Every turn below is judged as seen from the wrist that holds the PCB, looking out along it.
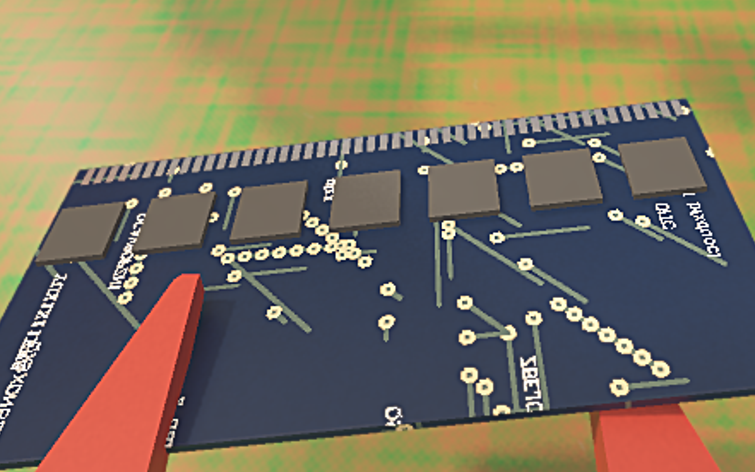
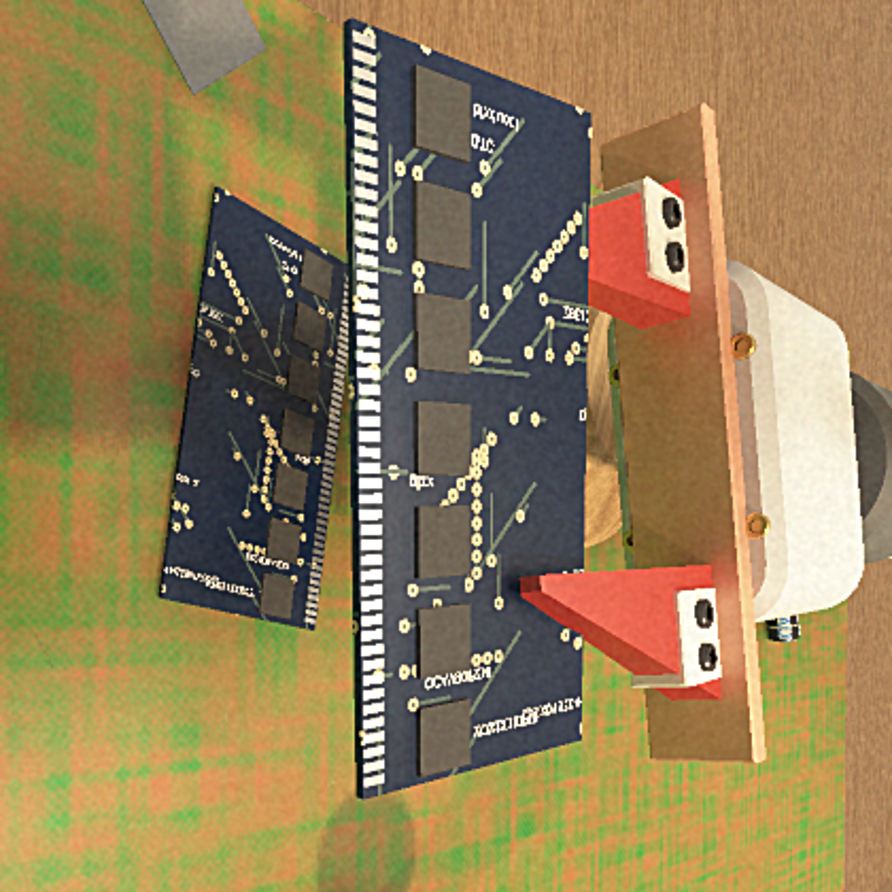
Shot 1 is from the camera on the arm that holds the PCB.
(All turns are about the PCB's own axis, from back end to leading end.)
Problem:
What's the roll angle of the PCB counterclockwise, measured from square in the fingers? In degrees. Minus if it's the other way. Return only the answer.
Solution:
8
